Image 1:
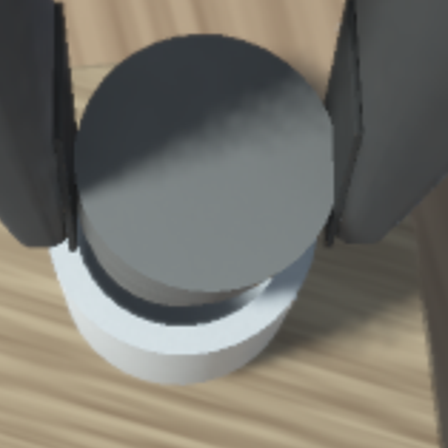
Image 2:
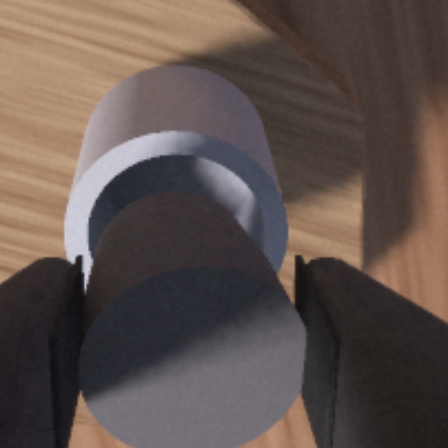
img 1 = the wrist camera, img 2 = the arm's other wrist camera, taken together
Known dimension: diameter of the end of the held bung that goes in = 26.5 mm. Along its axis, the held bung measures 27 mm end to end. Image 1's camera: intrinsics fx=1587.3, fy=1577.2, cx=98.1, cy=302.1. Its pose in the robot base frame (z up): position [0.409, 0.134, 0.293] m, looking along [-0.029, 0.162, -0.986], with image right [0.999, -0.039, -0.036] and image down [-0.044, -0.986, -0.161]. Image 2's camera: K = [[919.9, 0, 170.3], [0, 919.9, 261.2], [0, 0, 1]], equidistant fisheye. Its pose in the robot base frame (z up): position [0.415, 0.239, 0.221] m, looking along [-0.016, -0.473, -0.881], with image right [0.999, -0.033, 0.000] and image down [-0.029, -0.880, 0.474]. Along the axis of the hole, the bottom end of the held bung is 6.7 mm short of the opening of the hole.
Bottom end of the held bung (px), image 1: (177, 215)
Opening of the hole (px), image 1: (181, 221)
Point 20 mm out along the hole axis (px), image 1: (184, 184)
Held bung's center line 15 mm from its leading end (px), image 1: (192, 187)
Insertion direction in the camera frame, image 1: [0.04, 0.16, 0.99]
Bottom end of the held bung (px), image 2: (172, 262)
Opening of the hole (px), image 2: (176, 237)
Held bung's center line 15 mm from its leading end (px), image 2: (183, 316)
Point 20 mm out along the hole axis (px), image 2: (176, 305)
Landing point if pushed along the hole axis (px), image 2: (172, 241)
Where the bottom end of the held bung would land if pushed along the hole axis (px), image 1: (176, 226)

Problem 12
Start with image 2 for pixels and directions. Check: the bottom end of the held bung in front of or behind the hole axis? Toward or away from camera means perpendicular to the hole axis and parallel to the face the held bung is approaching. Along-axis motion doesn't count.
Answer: Behind

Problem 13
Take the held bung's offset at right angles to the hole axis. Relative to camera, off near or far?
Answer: Far

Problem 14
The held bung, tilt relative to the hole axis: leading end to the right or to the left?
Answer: Left

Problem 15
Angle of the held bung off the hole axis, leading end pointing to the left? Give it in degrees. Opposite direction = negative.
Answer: 6

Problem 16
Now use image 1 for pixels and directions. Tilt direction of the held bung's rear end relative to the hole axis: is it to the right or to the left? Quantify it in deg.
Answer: 6 deg right
